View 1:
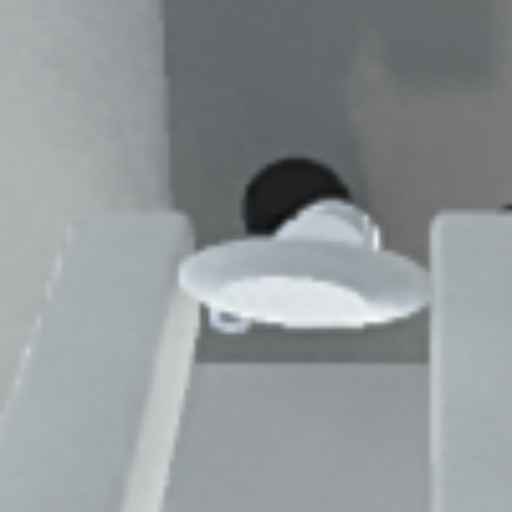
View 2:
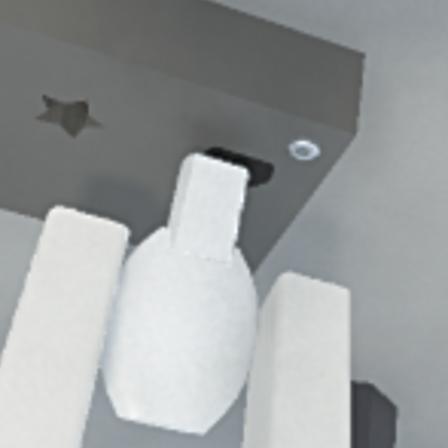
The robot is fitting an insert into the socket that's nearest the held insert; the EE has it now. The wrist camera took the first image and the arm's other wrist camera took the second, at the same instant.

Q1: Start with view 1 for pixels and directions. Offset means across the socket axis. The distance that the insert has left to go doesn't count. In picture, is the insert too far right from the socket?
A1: Yes
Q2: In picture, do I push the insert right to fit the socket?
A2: No
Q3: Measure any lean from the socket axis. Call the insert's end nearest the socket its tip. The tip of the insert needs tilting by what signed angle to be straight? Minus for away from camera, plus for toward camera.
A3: +9.7°
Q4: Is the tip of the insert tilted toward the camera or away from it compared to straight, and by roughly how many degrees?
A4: Away from the camera, 9.7°
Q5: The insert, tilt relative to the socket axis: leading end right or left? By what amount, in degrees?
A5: 4.0° right
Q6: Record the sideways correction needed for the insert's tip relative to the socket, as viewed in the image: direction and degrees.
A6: Left, 4.0°
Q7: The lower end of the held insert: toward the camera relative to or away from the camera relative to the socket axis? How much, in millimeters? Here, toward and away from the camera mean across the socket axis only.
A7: 1.9 mm away
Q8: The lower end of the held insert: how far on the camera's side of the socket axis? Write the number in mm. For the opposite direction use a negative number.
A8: -1.9
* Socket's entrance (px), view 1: (297, 211)
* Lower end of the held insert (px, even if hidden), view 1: (332, 249)
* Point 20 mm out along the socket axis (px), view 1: (277, 274)
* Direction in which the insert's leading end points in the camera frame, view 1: [0.03, -0.11, 0.99]
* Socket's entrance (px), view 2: (237, 167)
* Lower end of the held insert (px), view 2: (215, 167)
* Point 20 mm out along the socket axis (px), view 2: (213, 295)
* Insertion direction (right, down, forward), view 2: [0.09, -0.79, 0.61]
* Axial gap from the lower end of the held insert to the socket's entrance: 3.0 mm
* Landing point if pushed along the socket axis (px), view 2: (219, 149)
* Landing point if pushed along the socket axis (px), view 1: (334, 240)
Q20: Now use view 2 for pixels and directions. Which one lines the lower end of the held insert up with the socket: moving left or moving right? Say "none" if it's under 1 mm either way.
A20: Right
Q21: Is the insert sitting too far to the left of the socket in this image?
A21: Yes
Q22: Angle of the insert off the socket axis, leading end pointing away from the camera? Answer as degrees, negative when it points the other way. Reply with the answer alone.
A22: -10.5
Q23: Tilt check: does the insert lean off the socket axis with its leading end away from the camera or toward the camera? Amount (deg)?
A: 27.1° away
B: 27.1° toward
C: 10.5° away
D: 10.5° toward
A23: D
